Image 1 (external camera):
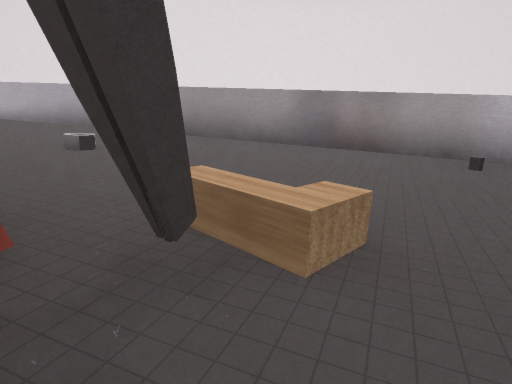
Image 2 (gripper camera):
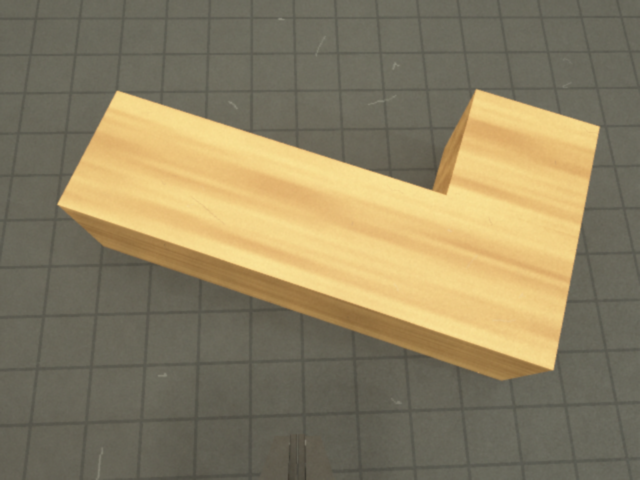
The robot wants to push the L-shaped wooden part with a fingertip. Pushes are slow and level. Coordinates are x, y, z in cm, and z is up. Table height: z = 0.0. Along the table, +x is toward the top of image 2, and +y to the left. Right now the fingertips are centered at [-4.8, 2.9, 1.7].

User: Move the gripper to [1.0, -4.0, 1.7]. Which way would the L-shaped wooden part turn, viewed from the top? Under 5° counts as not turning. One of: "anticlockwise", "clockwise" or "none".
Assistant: anticlockwise

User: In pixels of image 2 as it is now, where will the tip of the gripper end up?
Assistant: [591, 207]
